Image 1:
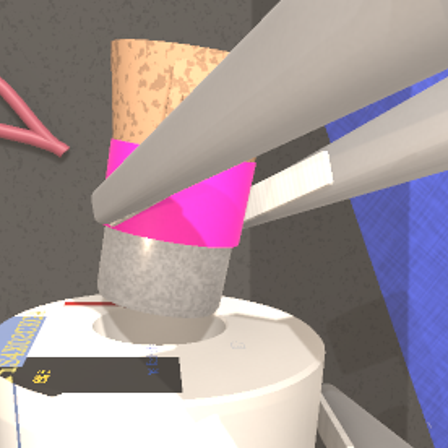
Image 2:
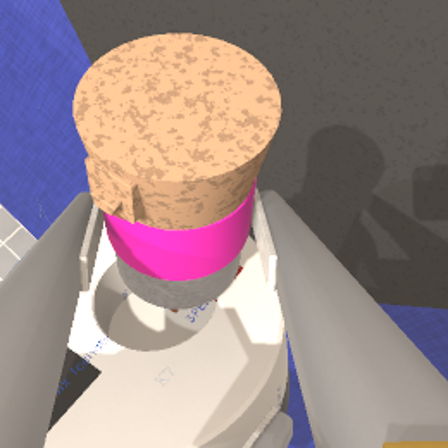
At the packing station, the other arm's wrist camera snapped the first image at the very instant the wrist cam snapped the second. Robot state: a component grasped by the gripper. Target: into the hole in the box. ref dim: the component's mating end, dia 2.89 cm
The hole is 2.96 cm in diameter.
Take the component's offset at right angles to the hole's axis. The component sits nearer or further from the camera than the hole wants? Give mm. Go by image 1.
Further, 9.6 mm.
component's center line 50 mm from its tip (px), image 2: [177, 106]
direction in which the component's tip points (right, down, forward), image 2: [0.01, 0.61, 0.79]
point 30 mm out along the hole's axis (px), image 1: [159, 181]
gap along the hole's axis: 2.5 mm
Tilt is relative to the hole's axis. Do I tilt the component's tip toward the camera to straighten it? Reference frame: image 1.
No.
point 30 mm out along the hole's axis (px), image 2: [128, 208]
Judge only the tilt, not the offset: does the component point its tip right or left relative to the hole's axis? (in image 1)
left
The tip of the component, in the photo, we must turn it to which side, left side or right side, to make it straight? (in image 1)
right
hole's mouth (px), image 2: [154, 292]
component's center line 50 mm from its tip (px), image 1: [198, 66]
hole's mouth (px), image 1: [158, 322]
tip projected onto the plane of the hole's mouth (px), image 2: [179, 264]
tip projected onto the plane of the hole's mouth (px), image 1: [157, 310]
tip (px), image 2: [178, 257]
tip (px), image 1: [157, 299]
